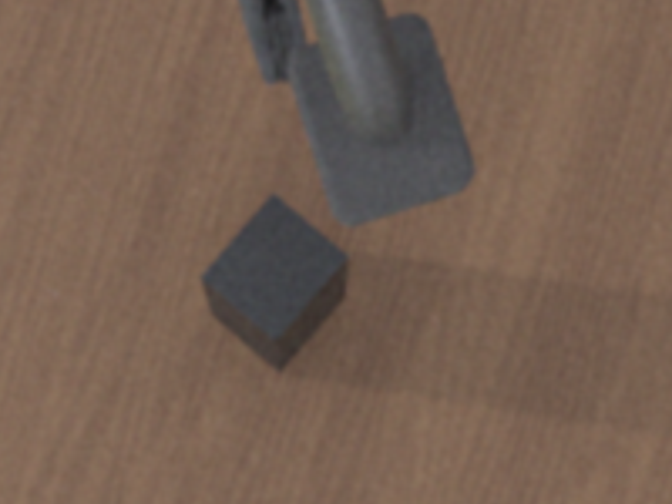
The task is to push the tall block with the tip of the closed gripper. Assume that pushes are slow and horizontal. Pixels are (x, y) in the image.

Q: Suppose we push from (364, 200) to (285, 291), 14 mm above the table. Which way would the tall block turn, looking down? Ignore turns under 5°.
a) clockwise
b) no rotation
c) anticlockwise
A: b
